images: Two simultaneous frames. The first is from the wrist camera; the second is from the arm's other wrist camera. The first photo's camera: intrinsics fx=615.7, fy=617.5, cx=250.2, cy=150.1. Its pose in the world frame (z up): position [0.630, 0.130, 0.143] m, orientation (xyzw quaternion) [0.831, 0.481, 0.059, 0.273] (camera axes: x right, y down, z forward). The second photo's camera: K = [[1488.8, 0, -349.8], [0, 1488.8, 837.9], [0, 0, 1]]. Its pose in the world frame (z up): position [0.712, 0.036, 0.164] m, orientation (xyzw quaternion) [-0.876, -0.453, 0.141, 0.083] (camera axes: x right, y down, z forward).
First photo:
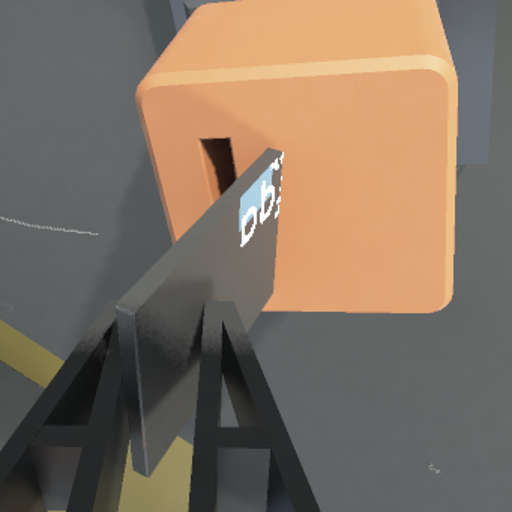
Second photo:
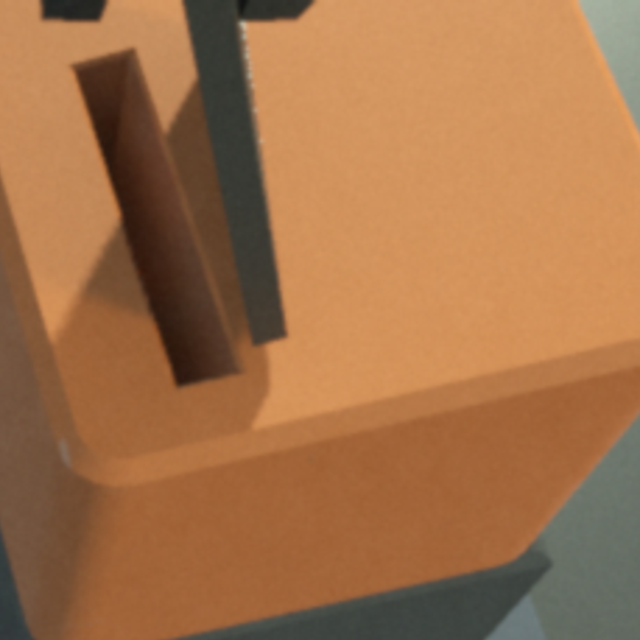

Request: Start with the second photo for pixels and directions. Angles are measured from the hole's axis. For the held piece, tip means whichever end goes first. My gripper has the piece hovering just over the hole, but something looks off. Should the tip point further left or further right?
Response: Further left.

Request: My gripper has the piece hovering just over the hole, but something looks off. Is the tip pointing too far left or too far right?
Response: Too far right.

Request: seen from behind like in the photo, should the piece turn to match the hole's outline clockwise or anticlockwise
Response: anticlockwise

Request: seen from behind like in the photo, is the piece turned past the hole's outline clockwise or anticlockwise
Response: clockwise

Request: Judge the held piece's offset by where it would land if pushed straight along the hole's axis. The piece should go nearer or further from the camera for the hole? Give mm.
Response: Nearer, 2 mm.

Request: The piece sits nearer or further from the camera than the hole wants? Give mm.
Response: Further, 2 mm.

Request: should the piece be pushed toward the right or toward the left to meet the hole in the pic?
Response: toward the left

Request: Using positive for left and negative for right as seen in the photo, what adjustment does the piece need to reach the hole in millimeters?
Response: +5 mm
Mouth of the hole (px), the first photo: (229,220)
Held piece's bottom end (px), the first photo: (271,224)
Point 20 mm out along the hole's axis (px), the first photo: (195,328)
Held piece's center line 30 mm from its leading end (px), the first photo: (144,385)
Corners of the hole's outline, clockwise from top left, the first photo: (199,140), (228,139), (256,289), (230,289)
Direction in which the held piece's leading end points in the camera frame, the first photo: [0.45, -0.44, 0.78]
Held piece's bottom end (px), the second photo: (249,186)
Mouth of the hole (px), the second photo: (153,212)
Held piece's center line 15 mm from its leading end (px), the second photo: (218,16)
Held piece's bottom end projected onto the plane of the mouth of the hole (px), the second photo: (247,192)
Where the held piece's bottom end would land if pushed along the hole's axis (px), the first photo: (272,221)
